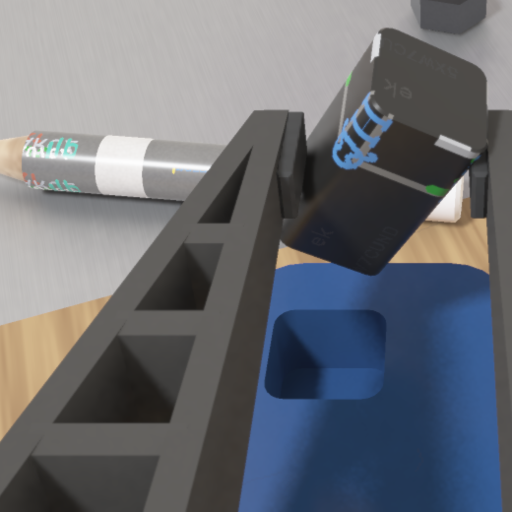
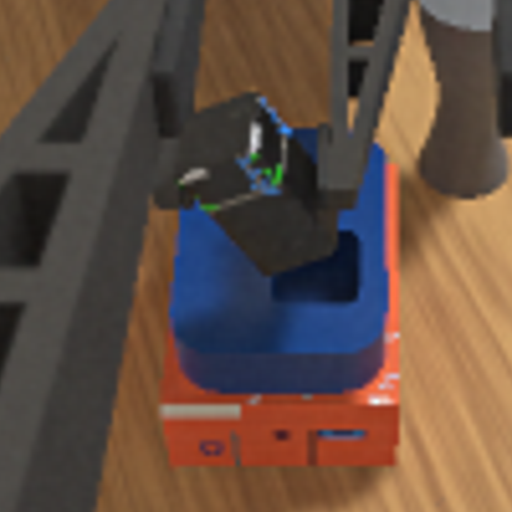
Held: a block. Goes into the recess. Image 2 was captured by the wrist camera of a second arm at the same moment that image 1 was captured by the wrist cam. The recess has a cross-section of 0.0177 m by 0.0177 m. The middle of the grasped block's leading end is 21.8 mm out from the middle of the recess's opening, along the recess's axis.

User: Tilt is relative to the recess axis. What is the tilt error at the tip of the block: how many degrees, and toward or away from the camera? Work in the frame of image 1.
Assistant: 14° away from the camera
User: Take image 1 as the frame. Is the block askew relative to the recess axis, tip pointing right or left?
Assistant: Left
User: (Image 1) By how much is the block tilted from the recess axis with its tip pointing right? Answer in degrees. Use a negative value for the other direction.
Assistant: -27
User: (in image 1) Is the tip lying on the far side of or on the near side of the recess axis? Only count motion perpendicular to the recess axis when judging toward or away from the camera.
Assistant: Far side
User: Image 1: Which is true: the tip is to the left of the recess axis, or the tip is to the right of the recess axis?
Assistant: Right
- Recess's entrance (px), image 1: (327, 352)
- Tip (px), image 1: (334, 218)
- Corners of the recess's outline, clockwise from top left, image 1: (276, 309), (387, 309), (382, 399), (261, 399)
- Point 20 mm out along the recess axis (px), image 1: (317, 257)
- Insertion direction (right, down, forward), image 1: [0.00, 0.79, 0.62]
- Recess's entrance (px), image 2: (315, 266)
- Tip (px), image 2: (301, 233)
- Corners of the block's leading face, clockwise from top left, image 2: (268, 213), (342, 188), (337, 254), (260, 280)
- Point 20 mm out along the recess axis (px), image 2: (313, 211)
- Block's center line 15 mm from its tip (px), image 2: (260, 184)
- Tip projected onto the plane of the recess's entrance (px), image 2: (305, 293)
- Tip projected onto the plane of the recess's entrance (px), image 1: (342, 322)
